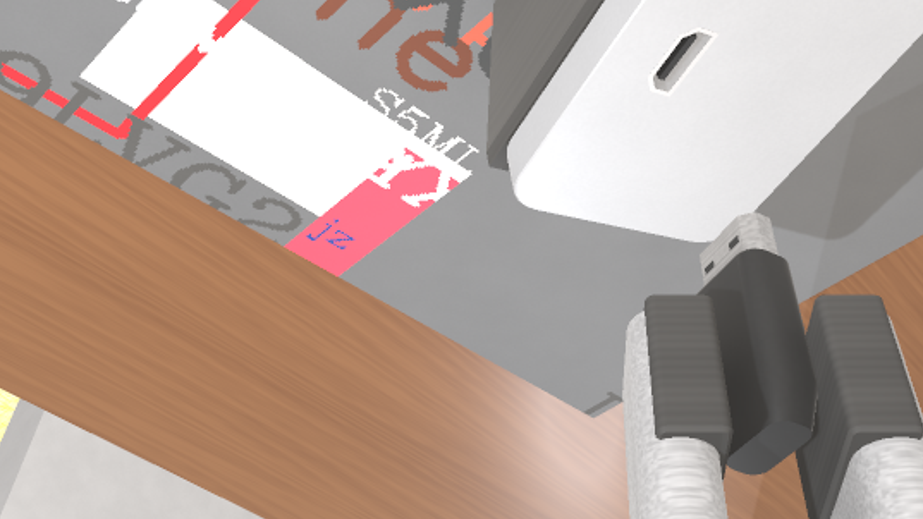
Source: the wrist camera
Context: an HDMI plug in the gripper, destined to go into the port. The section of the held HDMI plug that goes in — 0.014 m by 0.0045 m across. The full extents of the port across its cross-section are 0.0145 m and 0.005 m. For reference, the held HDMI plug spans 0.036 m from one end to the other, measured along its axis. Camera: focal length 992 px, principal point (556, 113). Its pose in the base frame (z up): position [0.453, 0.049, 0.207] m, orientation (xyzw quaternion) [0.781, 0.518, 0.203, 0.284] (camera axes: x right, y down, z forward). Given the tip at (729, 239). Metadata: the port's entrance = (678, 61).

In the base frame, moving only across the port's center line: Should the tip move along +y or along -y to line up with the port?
+y
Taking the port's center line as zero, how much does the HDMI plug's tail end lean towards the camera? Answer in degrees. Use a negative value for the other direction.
10
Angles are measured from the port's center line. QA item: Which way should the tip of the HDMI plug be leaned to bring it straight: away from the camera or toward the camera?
The tip should be leaned 10° toward the camera.
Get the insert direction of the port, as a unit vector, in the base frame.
[-0.14, -0.11, -0.98]
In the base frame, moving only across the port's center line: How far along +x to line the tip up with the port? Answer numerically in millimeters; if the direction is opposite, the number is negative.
0
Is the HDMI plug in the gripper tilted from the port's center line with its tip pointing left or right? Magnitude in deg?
7° right
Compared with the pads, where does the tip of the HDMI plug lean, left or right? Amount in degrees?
0°
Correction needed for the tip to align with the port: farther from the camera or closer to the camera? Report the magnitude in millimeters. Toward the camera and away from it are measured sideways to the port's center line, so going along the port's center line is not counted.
0 mm
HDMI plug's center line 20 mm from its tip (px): (749, 345)
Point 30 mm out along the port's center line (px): (727, 186)
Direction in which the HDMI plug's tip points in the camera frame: [0.00, -0.63, 0.77]
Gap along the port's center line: 39 mm
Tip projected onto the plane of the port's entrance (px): (665, 67)
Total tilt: 12°
